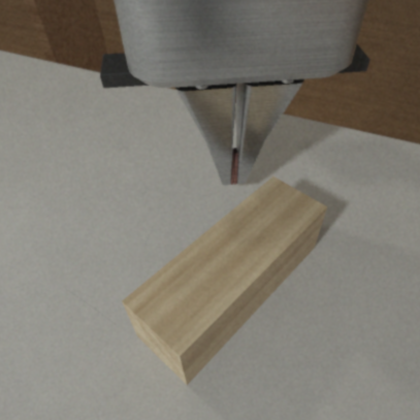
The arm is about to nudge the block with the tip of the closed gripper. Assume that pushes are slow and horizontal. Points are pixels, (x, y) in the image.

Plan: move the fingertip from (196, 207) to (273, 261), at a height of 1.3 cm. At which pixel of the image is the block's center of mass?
(234, 270)

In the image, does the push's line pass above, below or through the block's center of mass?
Above it

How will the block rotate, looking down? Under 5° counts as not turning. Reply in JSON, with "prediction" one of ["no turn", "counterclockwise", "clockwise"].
{"prediction": "clockwise"}
